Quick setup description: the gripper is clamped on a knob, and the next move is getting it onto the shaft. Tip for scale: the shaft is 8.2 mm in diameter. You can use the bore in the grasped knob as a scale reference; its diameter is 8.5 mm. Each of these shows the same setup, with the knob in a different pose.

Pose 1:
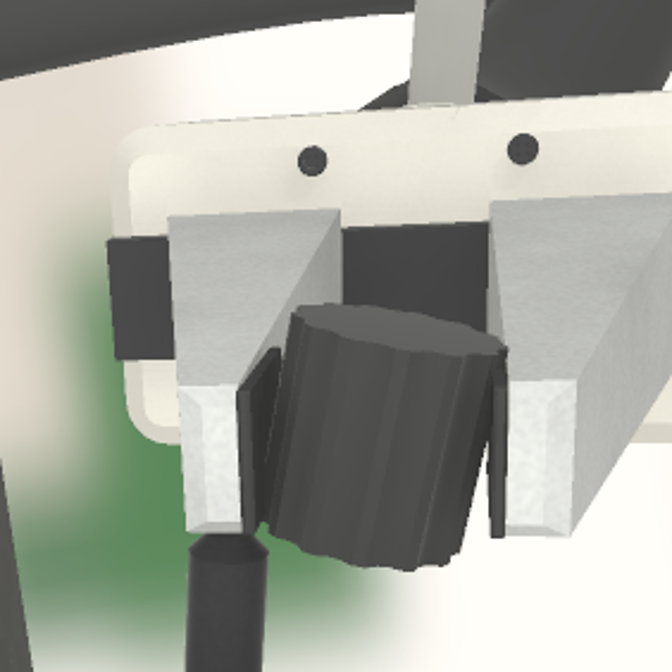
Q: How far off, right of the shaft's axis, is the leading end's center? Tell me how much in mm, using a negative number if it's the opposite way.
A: 13
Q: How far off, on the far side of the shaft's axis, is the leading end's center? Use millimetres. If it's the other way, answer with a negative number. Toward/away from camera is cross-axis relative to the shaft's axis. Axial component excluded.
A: -1
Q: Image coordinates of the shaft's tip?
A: (229, 532)
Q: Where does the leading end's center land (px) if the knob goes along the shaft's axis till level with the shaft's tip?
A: (356, 541)

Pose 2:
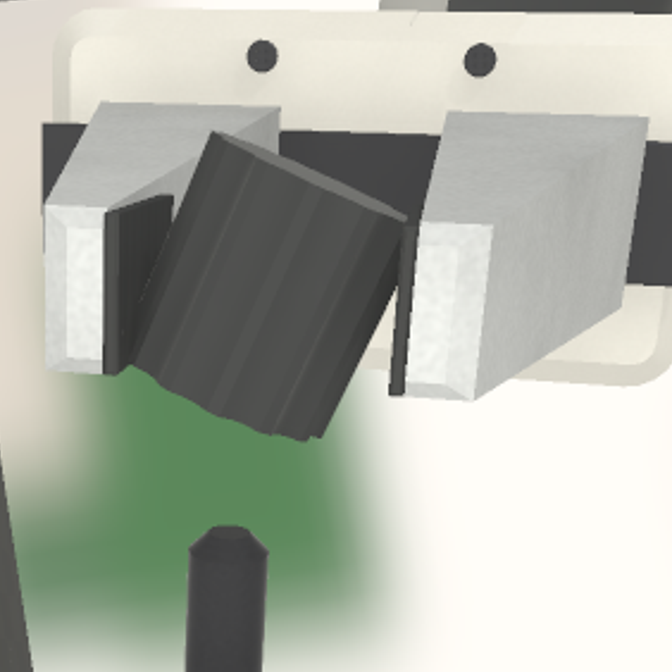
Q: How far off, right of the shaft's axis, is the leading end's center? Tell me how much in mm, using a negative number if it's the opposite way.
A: -1
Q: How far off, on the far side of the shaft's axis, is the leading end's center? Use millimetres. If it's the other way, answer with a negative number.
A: -6
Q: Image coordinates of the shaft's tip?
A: (229, 532)
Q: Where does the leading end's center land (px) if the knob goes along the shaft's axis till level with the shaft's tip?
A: (216, 551)

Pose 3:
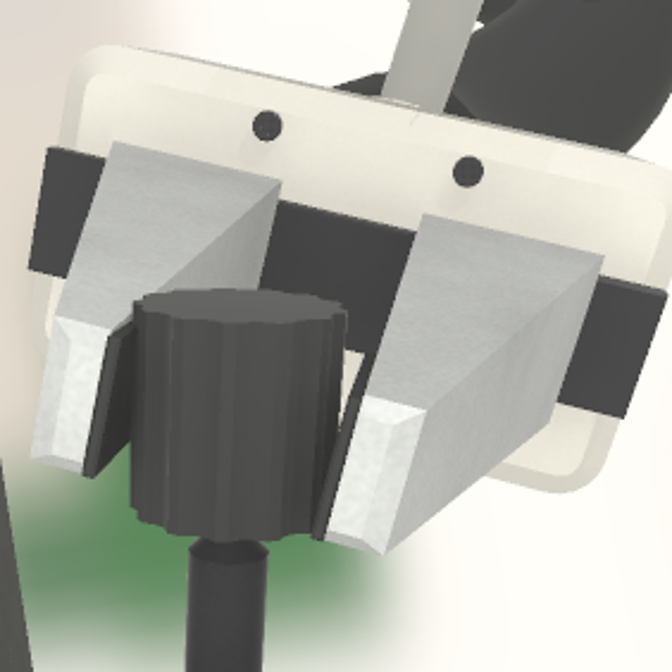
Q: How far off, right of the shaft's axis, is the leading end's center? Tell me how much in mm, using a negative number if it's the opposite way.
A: 0
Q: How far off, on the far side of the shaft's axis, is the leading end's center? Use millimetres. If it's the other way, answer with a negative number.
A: 0
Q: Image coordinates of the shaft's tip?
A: (229, 532)
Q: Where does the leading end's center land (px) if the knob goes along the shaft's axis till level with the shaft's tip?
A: (229, 532)

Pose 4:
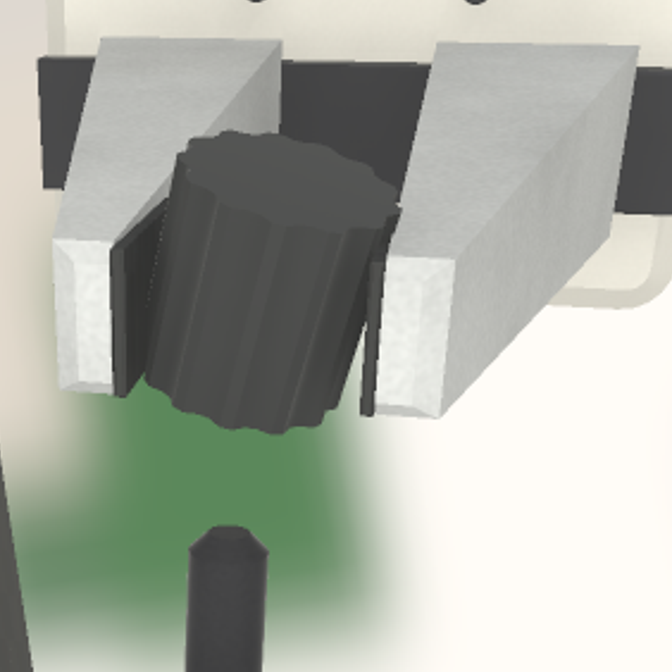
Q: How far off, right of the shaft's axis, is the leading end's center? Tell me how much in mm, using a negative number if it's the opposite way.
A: 0
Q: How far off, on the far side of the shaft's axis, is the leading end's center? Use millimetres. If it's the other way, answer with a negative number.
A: 2
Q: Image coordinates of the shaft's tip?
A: (229, 532)
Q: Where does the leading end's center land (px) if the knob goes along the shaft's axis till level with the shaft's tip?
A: (232, 526)

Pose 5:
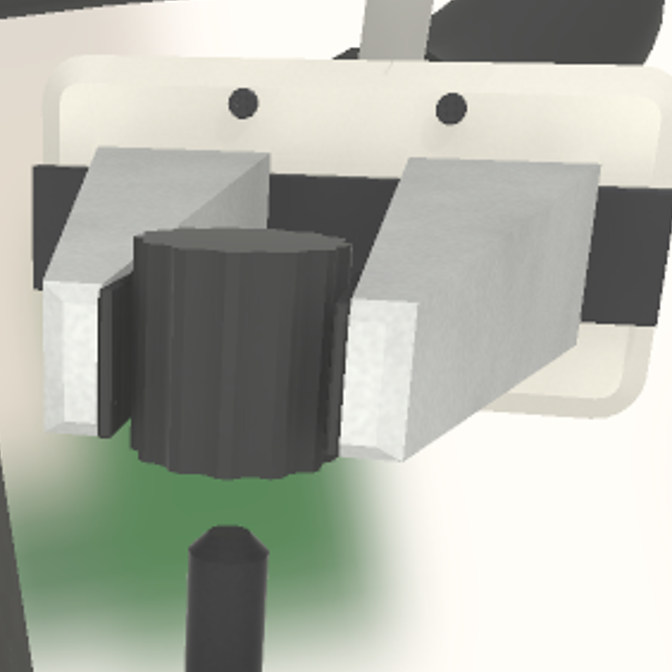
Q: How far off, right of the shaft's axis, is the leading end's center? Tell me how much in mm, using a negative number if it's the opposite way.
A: 0
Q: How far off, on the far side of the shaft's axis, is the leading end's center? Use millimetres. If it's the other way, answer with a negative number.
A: 0
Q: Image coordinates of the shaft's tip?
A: (229, 532)
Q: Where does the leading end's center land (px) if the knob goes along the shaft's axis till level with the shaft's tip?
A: (229, 532)

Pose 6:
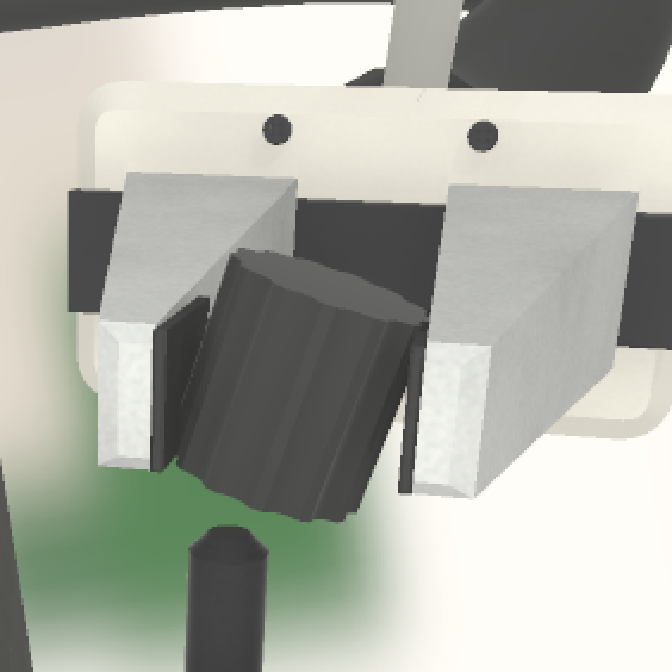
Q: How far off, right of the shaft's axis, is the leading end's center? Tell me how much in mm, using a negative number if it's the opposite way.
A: 3
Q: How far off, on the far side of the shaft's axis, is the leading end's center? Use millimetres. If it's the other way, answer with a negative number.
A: 3
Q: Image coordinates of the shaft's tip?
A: (229, 532)
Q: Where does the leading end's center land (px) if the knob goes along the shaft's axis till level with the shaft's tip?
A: (260, 523)

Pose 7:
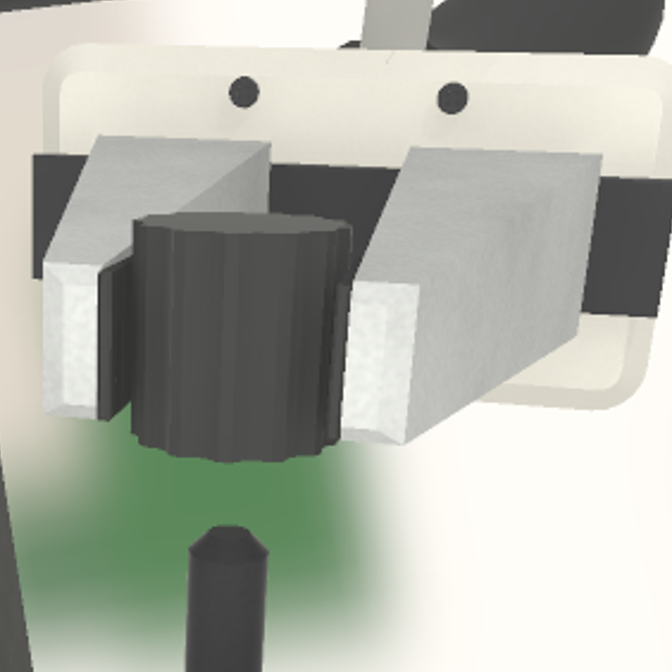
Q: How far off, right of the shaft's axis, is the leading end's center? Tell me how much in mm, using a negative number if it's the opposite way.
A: 0
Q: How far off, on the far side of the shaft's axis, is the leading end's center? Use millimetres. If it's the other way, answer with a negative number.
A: 0
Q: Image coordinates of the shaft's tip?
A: (229, 532)
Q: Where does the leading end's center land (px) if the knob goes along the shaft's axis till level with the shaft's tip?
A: (229, 531)

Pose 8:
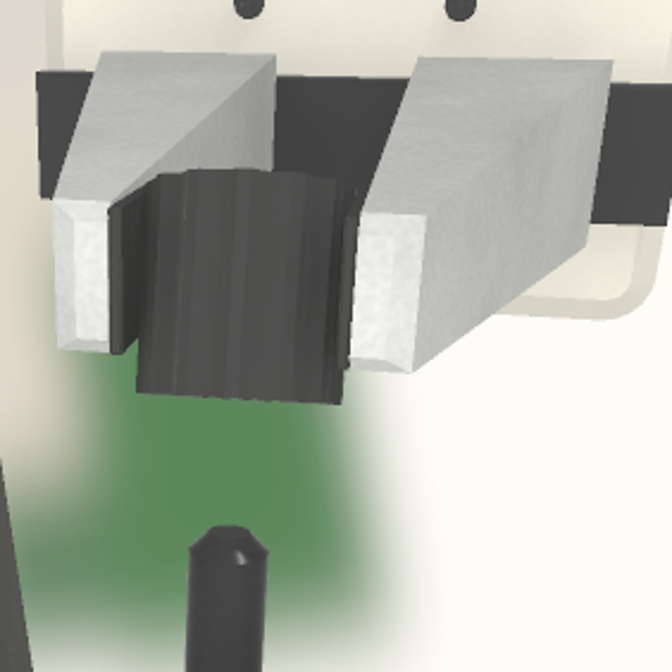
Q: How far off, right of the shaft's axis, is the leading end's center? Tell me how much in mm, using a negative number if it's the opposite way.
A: 0
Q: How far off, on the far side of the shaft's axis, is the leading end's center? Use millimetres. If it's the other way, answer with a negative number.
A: 2
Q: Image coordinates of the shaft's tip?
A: (229, 532)
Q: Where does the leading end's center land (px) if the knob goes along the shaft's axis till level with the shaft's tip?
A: (232, 526)
